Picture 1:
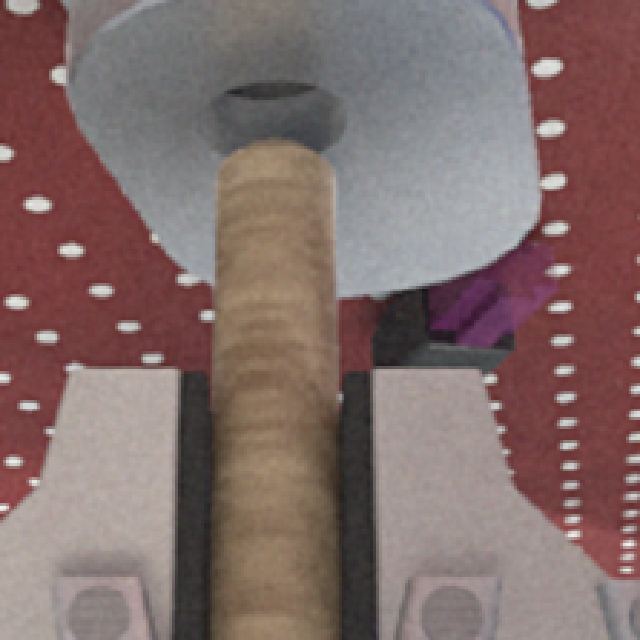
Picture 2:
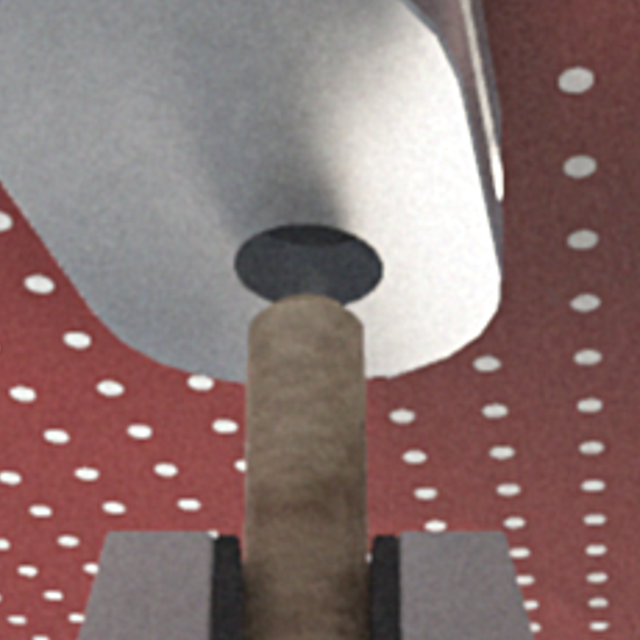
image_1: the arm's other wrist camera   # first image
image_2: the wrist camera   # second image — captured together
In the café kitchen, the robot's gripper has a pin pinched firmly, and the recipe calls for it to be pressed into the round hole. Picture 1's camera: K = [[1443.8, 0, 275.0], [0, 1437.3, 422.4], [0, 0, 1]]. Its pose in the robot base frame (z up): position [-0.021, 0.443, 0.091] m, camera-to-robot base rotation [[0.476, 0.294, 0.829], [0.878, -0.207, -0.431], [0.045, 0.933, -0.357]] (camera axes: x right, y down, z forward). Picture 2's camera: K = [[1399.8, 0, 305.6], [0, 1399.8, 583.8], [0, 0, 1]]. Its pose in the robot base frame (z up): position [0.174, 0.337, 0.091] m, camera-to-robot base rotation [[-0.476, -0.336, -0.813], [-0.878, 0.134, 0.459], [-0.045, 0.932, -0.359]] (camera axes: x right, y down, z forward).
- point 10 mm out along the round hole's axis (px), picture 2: [304, 364]
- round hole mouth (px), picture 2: [309, 268]
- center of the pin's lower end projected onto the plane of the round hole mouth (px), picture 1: [273, 118]
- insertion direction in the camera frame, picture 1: [-0.05, -0.93, 0.36]
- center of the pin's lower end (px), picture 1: [275, 160]
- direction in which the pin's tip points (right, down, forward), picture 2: [0.00, -0.93, 0.36]
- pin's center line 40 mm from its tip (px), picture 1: [275, 595]
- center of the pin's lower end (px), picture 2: [306, 316]
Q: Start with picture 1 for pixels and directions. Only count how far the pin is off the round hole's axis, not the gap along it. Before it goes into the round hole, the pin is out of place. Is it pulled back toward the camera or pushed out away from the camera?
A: Pulled back
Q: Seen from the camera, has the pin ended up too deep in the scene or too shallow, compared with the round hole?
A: Too shallow
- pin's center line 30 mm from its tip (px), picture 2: [306, 628]
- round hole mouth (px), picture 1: [272, 124]
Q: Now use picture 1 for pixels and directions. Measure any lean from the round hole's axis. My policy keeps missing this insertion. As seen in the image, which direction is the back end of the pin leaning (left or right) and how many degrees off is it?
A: Left, 3 degrees
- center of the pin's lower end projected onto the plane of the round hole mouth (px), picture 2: [308, 274]
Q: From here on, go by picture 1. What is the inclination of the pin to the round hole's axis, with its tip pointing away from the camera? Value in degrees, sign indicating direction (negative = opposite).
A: 0
